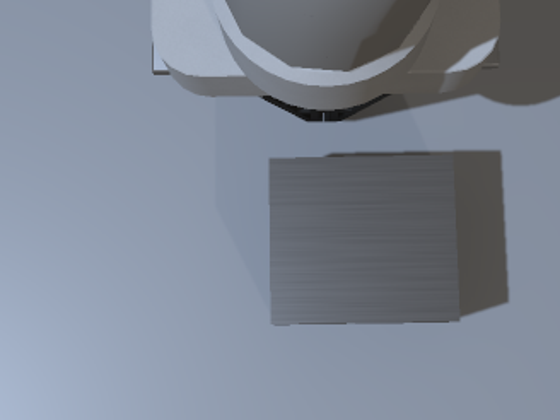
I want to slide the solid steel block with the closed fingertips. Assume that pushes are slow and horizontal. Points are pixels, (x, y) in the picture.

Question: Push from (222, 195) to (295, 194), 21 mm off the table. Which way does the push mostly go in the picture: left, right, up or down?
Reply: right

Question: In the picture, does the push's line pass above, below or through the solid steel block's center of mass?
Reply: Above it

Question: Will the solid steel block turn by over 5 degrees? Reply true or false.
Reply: true
